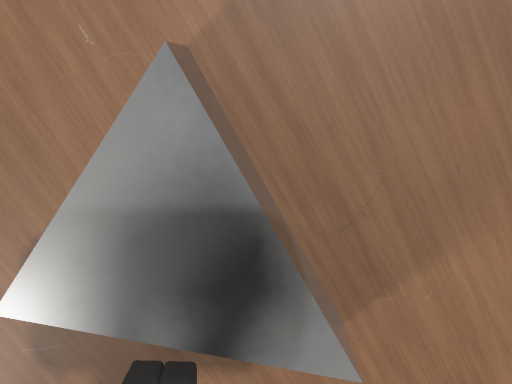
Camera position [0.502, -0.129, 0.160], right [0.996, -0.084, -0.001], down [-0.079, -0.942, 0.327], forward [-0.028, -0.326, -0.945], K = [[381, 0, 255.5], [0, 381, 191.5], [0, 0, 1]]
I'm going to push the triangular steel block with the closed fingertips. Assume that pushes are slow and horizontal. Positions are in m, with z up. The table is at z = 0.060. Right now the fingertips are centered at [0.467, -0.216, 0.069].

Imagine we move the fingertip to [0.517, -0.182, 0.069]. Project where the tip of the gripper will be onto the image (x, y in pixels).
[330, 263]

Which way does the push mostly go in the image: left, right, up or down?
right

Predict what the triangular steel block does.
It slides, and turns counterclockwise by about 35° (seen from above).

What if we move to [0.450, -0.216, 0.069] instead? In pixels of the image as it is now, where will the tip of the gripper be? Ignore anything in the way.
[109, 379]
